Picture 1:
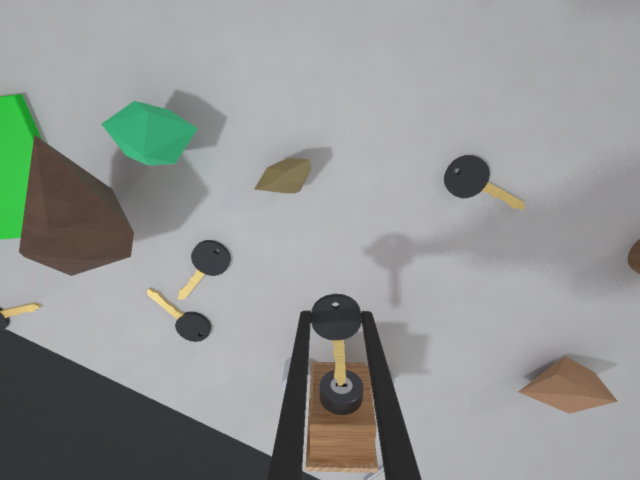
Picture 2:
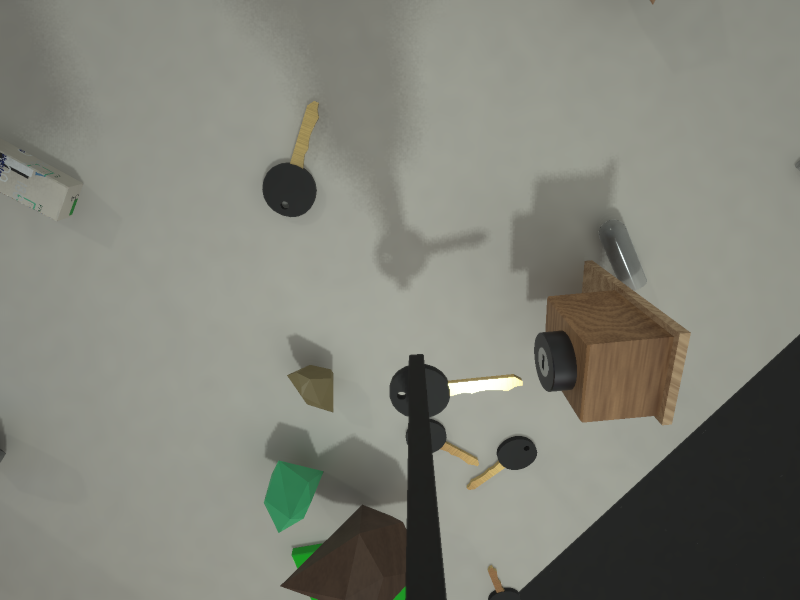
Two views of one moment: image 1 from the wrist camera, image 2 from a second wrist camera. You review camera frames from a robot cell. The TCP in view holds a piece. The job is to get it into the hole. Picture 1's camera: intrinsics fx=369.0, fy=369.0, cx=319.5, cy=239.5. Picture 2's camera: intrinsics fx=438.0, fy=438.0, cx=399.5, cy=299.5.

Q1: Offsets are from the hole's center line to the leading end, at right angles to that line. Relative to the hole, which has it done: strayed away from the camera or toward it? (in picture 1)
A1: toward
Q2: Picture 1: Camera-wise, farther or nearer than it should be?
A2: Nearer
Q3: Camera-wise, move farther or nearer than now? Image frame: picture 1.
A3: Farther
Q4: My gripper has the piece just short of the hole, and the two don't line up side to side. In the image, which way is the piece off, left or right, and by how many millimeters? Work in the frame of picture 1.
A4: Left, 0.9 mm
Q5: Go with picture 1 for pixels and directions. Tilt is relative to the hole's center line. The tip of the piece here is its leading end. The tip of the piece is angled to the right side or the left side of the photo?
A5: It is angled to the right side.
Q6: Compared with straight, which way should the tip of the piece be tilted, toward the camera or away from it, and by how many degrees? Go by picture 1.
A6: Away from the camera, 4°
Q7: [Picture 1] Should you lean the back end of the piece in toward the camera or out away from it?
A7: toward
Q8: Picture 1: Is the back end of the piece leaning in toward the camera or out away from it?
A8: away
